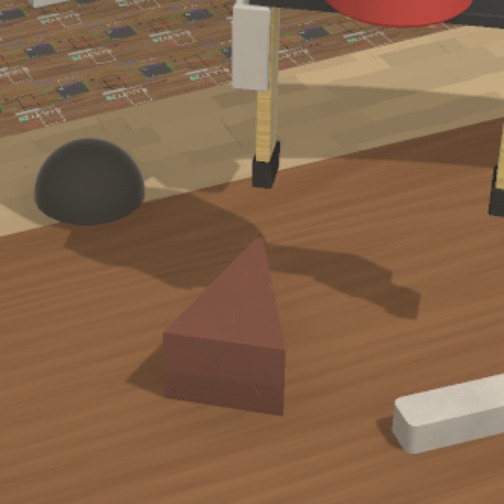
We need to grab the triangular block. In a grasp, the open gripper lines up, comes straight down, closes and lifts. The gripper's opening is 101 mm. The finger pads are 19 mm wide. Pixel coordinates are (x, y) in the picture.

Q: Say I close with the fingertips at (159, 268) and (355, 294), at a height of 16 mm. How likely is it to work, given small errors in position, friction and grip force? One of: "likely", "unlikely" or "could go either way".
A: likely
